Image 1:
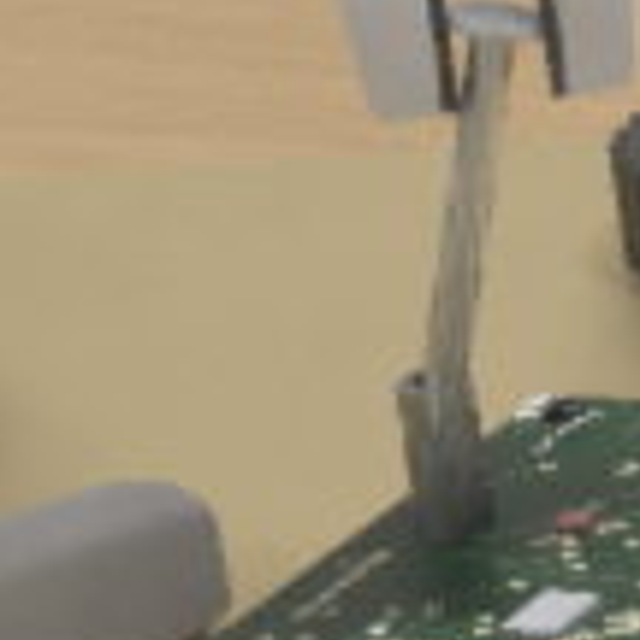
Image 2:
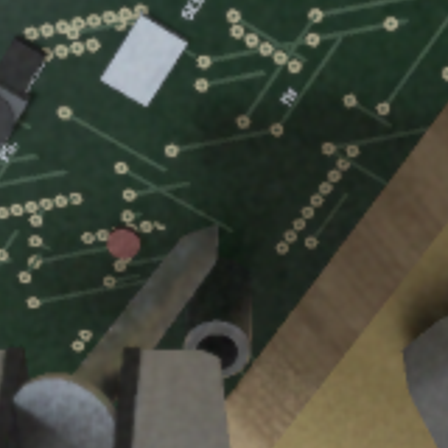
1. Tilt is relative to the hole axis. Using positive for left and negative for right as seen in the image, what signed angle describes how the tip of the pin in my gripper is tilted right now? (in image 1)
16°
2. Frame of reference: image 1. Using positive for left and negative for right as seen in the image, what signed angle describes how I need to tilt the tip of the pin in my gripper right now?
-16°
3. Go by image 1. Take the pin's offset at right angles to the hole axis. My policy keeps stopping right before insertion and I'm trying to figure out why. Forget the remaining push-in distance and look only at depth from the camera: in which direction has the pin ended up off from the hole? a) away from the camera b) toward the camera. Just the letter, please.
b
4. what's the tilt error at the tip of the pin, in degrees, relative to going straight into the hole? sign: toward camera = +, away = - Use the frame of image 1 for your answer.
-3°
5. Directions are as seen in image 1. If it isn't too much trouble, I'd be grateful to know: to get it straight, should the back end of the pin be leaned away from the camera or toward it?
Away
